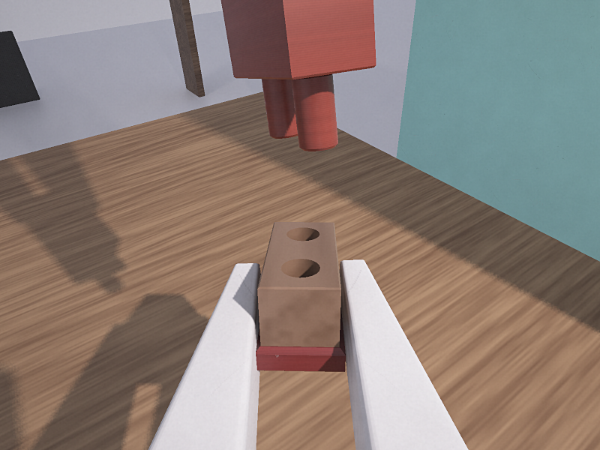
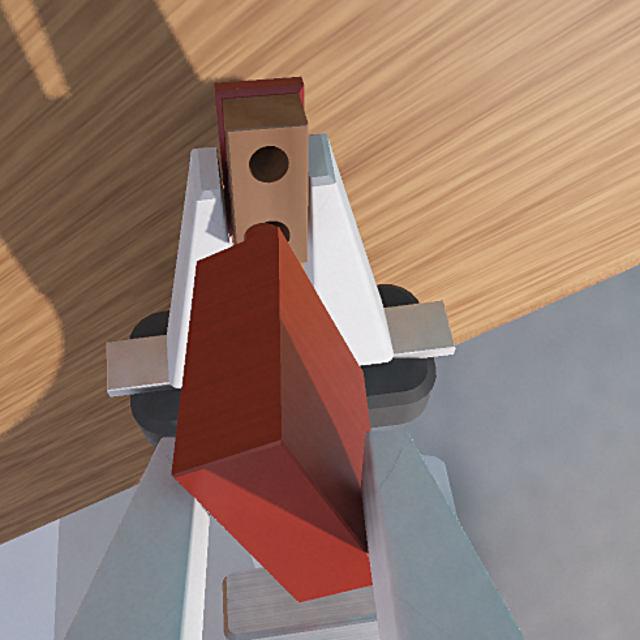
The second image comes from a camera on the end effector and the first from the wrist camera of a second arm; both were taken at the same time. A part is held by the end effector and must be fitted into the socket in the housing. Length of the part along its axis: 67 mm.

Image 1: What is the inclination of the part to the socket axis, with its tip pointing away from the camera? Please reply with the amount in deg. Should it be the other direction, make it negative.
0

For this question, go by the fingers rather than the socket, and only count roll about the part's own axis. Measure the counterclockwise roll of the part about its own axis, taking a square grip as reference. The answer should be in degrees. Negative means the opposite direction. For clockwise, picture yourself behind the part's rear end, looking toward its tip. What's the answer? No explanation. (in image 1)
25

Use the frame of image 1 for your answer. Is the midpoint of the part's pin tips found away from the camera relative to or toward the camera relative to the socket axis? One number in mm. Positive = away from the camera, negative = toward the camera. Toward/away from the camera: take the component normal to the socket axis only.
0

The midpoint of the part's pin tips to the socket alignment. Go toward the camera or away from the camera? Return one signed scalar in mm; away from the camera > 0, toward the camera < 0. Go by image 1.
0

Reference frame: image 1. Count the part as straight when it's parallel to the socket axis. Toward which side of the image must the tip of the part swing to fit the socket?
Left

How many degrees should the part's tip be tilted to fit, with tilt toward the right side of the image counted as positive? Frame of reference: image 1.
-6°

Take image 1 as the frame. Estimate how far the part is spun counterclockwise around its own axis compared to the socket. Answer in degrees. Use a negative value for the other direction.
25

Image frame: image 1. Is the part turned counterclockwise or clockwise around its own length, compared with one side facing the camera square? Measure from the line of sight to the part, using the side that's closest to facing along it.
Counterclockwise
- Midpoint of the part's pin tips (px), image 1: (301, 140)
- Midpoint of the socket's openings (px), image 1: (301, 249)
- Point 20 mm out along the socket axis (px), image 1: (301, 178)
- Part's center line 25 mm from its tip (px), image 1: (288, 28)
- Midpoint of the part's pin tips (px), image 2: (284, 273)
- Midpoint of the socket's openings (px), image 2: (270, 202)
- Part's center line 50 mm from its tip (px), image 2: (289, 449)
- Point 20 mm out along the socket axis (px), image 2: (279, 248)
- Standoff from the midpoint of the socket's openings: 30 mm
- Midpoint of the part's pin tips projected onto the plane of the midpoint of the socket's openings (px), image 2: (270, 202)
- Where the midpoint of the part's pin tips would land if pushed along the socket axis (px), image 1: (302, 249)
